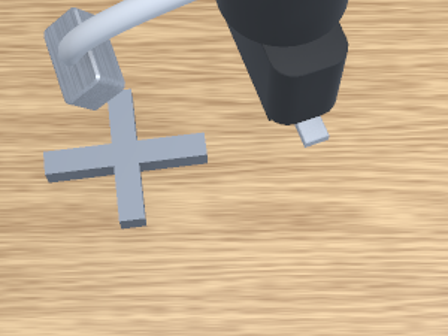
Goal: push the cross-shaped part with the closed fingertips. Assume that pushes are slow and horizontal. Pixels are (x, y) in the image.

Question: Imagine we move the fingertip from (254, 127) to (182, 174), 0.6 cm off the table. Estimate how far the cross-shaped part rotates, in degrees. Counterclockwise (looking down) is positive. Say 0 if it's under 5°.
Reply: -12
